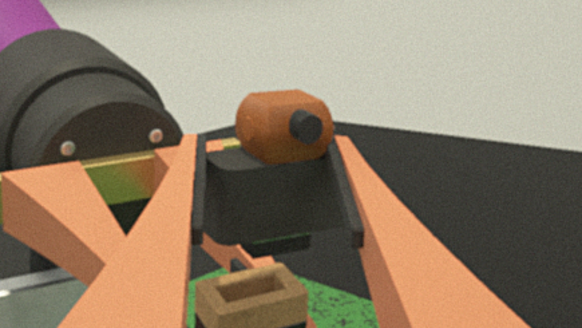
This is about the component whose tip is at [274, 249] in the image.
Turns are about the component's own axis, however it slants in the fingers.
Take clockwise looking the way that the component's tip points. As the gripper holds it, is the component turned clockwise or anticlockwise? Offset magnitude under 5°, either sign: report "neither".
Anticlockwise
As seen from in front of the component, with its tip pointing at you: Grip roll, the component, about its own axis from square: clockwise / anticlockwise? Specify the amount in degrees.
27° clockwise
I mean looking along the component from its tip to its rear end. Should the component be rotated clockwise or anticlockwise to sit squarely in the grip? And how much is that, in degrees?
27° anticlockwise
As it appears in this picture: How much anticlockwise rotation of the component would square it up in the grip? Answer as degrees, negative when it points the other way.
-27
